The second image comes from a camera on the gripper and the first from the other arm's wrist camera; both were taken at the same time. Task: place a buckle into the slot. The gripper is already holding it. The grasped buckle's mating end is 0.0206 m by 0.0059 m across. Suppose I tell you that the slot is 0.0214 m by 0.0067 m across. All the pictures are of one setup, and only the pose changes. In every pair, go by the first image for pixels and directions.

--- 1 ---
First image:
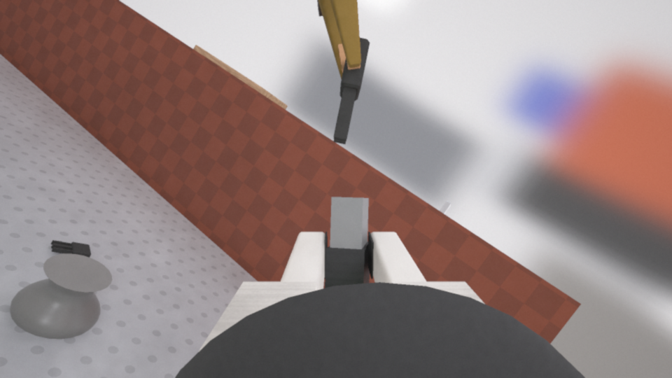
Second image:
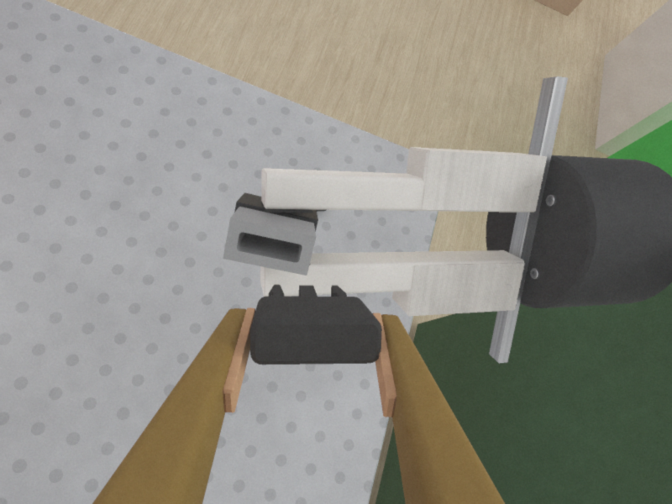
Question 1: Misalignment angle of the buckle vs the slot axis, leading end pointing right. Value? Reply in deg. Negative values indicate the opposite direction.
-10
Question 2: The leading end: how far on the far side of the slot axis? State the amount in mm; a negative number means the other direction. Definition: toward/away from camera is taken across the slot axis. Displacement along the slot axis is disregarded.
-12.2
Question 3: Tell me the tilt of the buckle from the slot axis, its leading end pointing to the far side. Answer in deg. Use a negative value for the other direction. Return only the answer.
1
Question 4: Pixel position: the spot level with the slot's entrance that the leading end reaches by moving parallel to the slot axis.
(338, 197)
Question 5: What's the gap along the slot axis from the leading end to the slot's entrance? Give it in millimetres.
25.7 mm

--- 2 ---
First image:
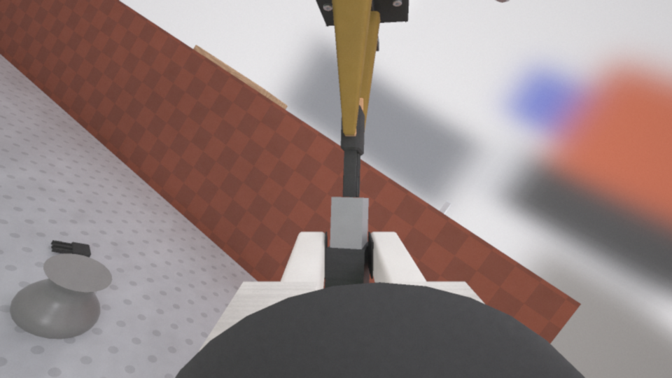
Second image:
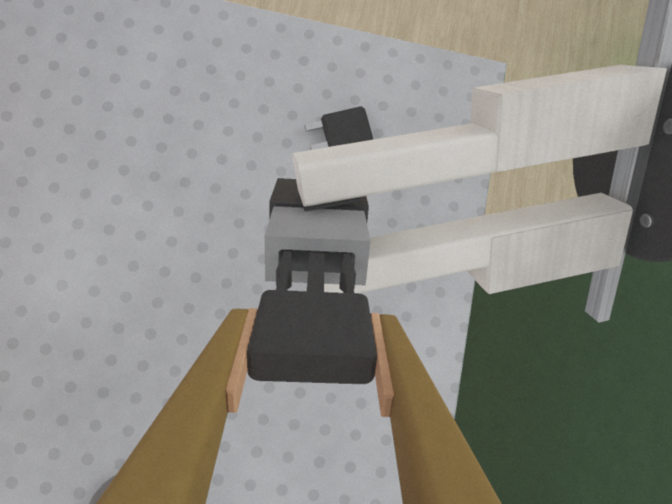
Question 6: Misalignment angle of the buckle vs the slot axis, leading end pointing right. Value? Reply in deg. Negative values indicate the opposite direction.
0
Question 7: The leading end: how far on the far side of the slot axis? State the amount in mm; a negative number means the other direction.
0.0
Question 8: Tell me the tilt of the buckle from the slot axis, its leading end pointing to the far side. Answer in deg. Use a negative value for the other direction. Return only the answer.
0
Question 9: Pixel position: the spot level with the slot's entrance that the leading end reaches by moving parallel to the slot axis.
(351, 197)
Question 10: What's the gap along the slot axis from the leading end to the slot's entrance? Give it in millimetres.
0.1 mm
